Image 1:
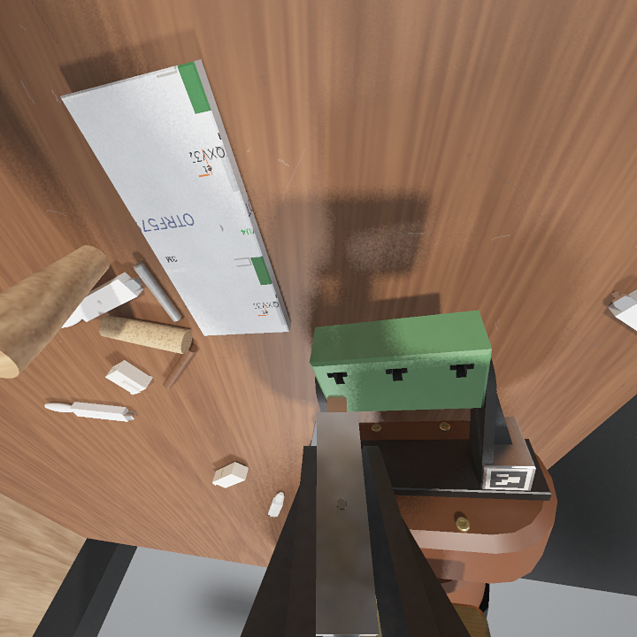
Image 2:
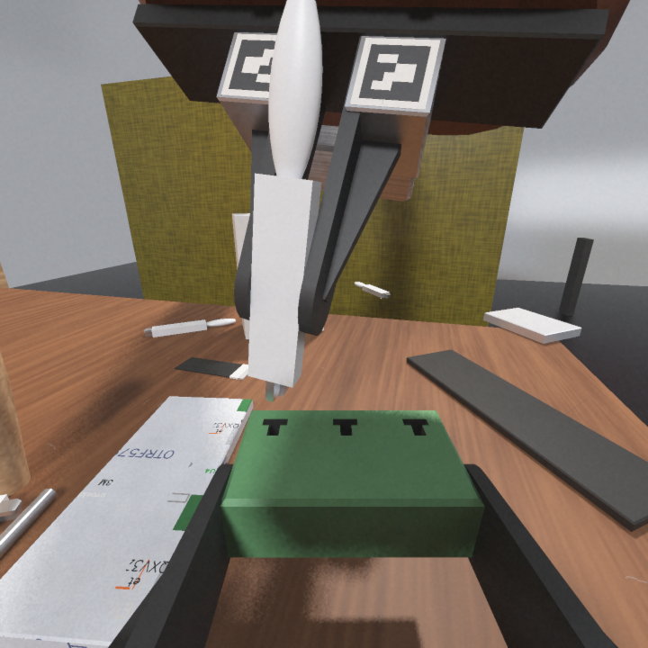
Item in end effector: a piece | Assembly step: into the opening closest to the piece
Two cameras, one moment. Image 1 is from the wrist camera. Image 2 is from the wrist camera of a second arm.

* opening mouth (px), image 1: (338, 378)
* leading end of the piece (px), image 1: (335, 398)
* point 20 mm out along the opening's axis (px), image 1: (333, 438)
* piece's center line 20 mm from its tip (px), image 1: (338, 467)
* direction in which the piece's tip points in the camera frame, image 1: [0.00, -0.69, 0.73]
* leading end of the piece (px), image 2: (273, 396)
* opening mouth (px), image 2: (274, 427)
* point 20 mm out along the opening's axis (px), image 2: (269, 357)
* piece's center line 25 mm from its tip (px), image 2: (280, 302)
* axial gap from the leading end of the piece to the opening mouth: 8.3 mm
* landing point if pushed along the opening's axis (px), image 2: (275, 423)
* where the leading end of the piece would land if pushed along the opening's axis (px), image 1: (337, 375)
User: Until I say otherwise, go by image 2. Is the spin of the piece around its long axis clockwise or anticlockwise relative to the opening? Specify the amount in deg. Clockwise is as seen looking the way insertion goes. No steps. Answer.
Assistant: 15.4 degrees clockwise
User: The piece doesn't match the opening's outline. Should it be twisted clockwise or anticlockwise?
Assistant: anticlockwise
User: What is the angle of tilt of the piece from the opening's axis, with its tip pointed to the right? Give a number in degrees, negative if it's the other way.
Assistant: -6.6
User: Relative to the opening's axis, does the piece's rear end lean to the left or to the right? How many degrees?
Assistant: 6.6 degrees right
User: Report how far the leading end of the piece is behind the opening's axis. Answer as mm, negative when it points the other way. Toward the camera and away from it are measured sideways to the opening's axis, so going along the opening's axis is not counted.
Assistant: 1.3
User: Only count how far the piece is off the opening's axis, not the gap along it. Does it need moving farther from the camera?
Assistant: No.
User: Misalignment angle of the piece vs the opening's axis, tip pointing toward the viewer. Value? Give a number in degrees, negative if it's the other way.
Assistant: -1.5
